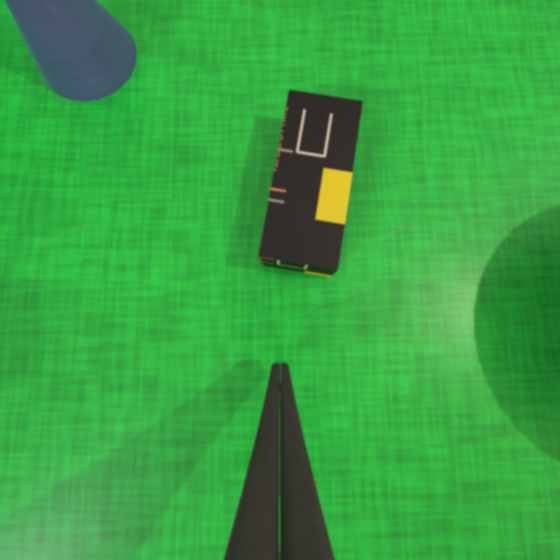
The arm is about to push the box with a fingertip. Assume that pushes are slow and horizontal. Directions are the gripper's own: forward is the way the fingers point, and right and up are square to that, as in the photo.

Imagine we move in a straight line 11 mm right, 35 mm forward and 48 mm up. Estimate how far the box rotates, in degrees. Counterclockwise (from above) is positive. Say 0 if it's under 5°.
0

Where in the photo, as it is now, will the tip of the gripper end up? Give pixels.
(305, 237)

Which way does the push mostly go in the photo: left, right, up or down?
up

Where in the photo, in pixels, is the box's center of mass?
(310, 186)

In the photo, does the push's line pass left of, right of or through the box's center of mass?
Through it
